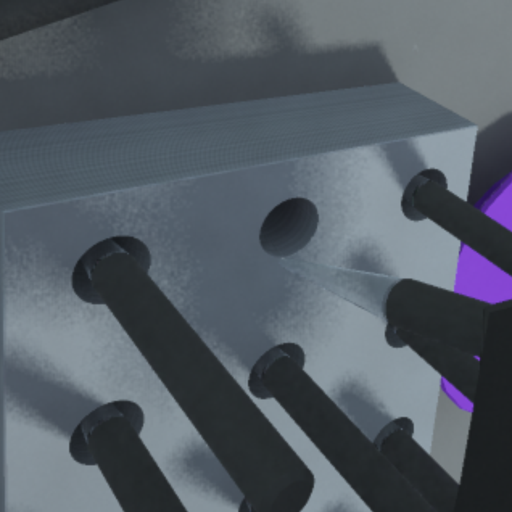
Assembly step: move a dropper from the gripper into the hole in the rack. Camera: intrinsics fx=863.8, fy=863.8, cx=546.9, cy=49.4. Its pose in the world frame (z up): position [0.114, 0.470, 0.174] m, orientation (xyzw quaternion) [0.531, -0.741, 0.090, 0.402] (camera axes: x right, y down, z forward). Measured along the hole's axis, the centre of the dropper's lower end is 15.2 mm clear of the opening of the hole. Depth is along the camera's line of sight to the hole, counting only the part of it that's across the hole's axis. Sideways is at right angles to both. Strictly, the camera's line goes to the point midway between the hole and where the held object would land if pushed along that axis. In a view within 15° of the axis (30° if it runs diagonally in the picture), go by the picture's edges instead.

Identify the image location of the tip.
(282, 261)

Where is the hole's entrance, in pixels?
(289, 227)

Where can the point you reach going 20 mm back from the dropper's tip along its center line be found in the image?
(353, 285)

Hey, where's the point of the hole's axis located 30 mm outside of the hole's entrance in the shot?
(372, 299)

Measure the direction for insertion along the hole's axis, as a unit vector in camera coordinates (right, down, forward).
[-0.69, -0.29, 0.66]

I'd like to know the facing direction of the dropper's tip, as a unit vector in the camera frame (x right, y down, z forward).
[-0.79, -0.05, 0.62]

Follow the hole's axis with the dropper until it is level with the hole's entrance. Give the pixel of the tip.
(243, 226)

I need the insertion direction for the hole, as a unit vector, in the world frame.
[0.00, 0.00, -1.00]

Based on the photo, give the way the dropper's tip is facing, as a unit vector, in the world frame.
[-0.18, 0.20, -0.96]

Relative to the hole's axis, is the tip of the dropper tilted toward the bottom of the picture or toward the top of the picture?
down

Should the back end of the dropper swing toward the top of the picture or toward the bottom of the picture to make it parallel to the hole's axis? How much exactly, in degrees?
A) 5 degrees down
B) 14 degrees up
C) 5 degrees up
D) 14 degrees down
D

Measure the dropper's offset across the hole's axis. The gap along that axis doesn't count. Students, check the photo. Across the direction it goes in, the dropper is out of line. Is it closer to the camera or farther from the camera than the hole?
Closer

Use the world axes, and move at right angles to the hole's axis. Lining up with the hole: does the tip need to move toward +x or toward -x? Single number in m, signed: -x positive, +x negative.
+0.006
